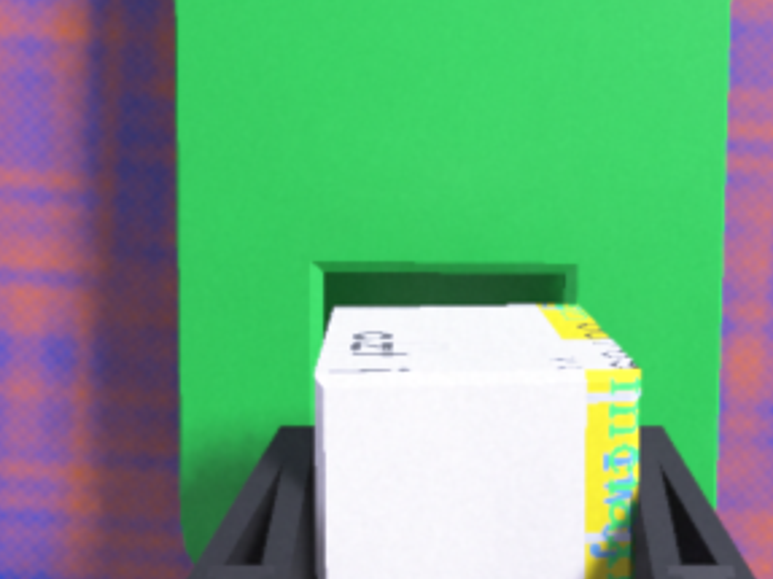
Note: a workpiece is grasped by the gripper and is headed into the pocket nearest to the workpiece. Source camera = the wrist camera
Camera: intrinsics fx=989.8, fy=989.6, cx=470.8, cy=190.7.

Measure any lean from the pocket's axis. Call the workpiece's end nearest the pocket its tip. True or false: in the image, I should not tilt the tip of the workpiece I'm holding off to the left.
True
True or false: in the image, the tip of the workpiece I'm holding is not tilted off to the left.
False
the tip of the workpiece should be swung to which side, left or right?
right
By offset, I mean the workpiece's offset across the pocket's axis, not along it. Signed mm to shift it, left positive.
1.7 mm
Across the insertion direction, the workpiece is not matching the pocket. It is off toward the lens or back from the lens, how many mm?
Toward the lens, 1.5 mm.
